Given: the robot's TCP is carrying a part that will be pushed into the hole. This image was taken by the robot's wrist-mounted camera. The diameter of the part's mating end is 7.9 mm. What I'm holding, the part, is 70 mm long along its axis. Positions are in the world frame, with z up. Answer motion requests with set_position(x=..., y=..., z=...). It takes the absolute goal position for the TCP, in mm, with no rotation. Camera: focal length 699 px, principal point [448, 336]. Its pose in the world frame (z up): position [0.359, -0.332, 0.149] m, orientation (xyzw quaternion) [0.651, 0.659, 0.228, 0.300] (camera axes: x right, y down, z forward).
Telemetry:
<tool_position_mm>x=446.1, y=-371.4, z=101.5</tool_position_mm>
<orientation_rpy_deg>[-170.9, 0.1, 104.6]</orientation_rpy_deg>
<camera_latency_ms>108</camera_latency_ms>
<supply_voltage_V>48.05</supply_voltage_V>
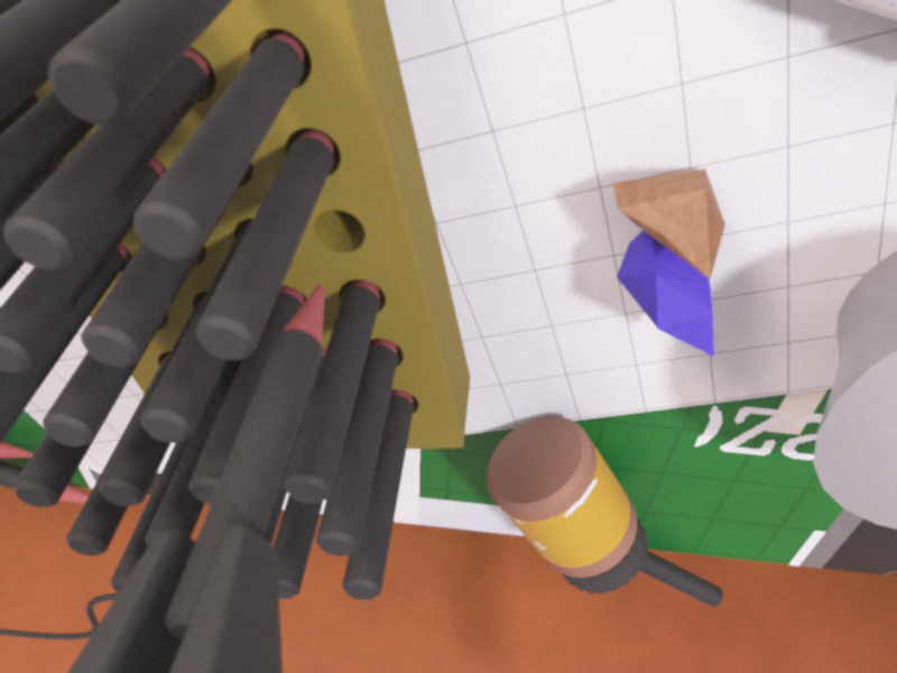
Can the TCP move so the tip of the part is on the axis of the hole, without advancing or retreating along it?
set_position(x=444.8, y=-371.0, z=101.5)
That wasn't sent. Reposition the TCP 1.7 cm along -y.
set_position(x=446.1, y=-388.4, z=101.5)
